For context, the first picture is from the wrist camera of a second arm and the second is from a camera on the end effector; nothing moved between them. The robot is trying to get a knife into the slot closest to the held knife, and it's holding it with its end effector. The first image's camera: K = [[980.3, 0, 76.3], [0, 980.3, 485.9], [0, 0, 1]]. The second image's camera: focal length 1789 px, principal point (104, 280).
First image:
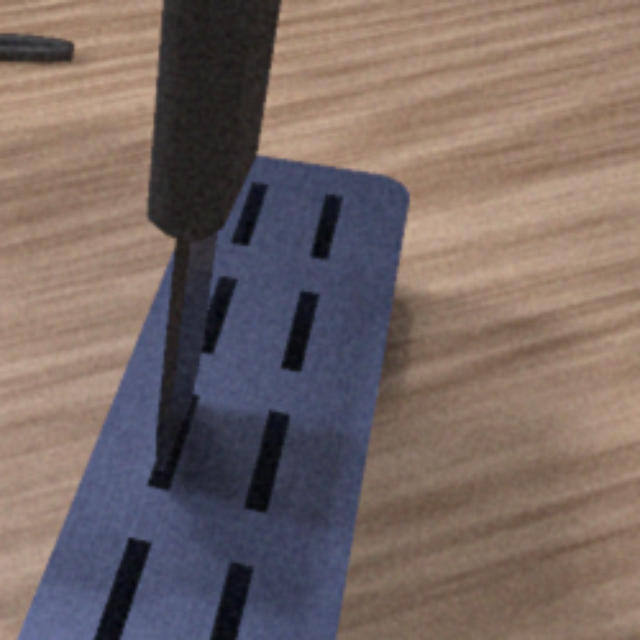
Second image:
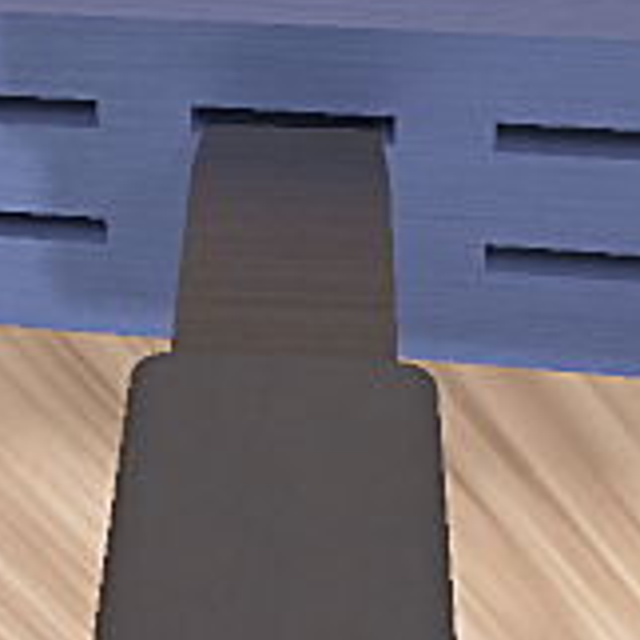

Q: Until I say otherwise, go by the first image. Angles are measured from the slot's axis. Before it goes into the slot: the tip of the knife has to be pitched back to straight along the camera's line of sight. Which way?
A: Away from the lens

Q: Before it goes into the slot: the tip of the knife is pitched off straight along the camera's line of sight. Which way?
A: Toward the lens

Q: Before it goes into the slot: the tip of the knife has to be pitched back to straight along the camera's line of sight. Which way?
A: Away from the lens
